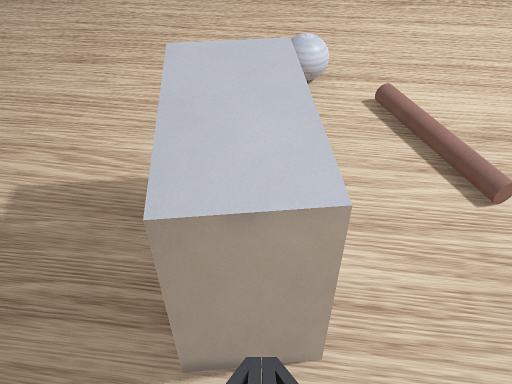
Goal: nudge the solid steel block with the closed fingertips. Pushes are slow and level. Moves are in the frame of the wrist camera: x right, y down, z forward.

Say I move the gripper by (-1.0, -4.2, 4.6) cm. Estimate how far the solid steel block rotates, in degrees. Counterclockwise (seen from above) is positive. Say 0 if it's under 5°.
0

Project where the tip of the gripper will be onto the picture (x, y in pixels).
(233, 226)

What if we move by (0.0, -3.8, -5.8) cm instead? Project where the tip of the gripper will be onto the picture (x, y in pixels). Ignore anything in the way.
(266, 303)

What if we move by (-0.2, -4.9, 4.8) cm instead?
(256, 207)

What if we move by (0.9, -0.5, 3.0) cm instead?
(286, 332)

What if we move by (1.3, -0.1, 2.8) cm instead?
(296, 345)

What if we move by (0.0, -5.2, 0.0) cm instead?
(261, 205)

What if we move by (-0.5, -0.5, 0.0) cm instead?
(242, 364)

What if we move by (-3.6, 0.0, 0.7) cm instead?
(145, 372)
